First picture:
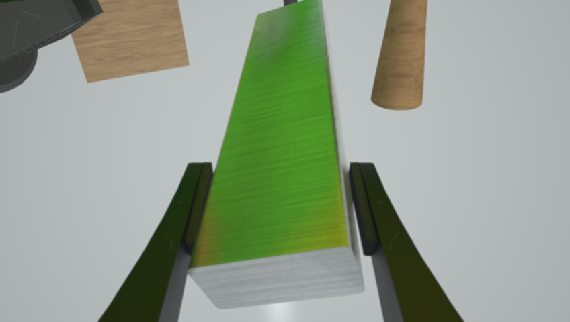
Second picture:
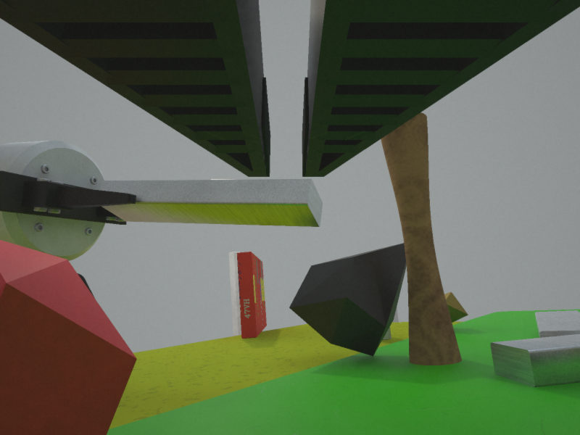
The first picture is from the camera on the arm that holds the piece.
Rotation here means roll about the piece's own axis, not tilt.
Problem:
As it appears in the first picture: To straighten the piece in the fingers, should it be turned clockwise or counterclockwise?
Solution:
clockwise

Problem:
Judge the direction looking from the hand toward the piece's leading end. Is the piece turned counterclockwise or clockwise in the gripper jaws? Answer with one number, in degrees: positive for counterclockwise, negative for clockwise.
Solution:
17.7
